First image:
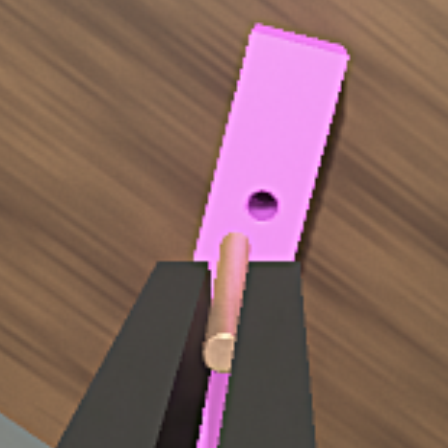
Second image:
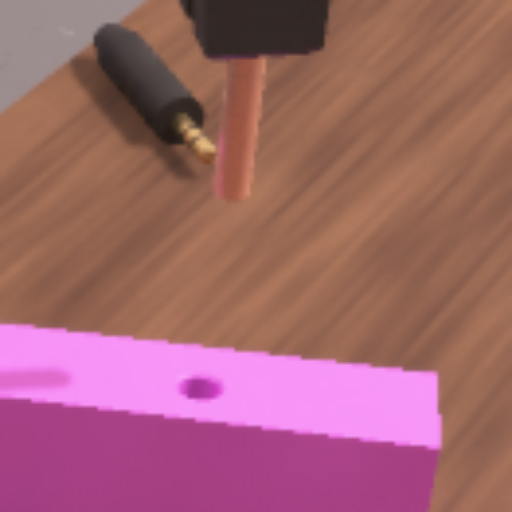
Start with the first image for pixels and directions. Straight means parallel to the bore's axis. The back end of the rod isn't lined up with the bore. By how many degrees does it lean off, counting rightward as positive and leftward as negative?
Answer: +2°

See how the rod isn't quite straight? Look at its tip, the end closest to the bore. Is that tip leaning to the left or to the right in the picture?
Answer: Left

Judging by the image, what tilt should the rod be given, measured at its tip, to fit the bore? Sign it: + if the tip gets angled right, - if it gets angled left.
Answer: 2°

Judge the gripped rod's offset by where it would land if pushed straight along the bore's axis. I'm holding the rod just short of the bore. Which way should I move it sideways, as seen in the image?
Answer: Right.

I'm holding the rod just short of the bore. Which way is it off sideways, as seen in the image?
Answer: Left.

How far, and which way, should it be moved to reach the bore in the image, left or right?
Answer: 3.5 mm right

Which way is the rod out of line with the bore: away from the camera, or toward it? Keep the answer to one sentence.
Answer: It is out of line toward the camera.

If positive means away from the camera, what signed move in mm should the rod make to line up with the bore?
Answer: +1.1 mm

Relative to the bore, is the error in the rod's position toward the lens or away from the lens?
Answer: Toward the lens
